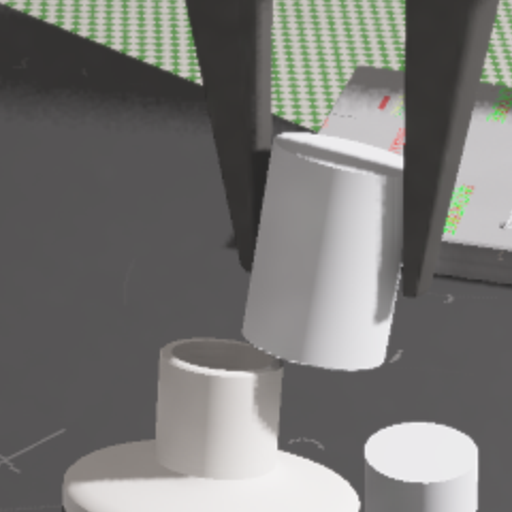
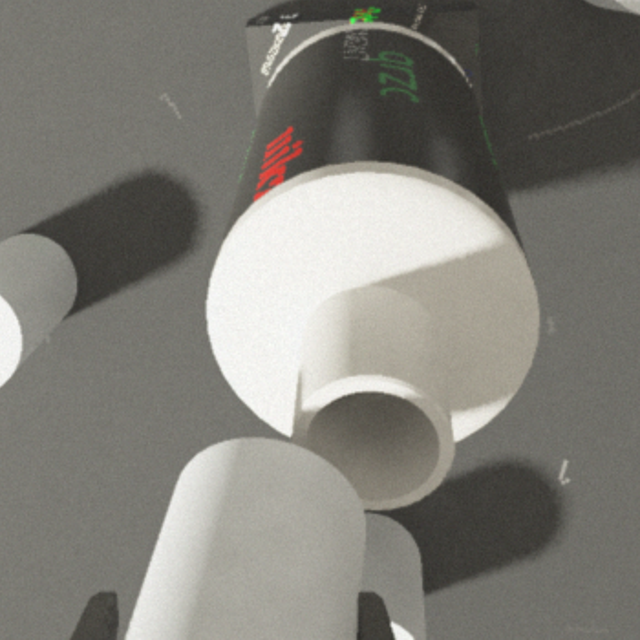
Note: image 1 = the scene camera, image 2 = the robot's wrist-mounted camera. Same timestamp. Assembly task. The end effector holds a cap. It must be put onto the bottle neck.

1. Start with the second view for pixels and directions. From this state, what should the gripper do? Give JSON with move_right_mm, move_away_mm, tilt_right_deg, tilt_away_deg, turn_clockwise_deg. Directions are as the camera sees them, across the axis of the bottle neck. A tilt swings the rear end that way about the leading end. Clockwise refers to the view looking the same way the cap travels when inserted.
{"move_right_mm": 10.6, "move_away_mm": -7.8, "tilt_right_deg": 4, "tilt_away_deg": -3, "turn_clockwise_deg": 0}
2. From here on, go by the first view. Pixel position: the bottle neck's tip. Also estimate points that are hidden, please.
(222, 355)
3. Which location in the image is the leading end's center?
(313, 346)
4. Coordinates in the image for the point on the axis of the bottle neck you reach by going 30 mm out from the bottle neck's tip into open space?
(234, 151)
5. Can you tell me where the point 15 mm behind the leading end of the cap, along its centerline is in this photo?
(330, 249)
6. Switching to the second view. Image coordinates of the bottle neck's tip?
(372, 446)
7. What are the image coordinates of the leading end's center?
(269, 512)
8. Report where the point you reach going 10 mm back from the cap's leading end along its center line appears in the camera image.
(250, 601)
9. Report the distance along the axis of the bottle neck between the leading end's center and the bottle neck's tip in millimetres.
2 mm
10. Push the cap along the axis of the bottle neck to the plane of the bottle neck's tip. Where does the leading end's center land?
(272, 495)
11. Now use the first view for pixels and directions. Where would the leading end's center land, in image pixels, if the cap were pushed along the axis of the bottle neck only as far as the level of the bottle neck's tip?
(312, 361)
